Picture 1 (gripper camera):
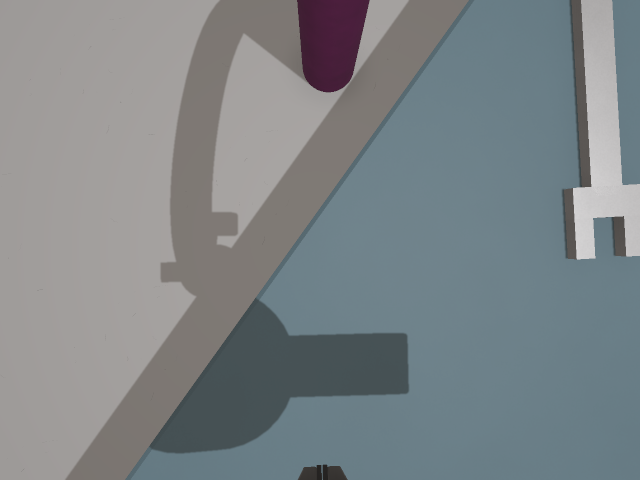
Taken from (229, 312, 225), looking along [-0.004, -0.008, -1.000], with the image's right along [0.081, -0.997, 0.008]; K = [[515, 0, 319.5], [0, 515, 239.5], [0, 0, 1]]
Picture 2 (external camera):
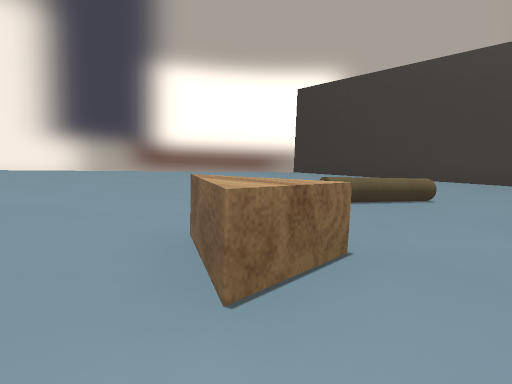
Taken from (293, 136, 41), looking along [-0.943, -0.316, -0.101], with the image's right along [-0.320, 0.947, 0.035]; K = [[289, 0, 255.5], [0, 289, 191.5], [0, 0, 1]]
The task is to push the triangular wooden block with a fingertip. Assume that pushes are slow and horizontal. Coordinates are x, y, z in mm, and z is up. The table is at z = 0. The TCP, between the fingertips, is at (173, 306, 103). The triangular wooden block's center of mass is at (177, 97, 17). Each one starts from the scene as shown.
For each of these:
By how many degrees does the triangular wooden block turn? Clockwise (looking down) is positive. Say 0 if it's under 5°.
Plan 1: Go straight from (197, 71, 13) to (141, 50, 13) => 12
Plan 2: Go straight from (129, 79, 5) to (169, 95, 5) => 0
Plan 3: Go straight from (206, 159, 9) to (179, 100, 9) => 0
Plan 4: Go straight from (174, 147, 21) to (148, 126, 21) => -21
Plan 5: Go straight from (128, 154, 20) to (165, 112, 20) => 15
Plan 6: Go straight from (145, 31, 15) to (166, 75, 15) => 0
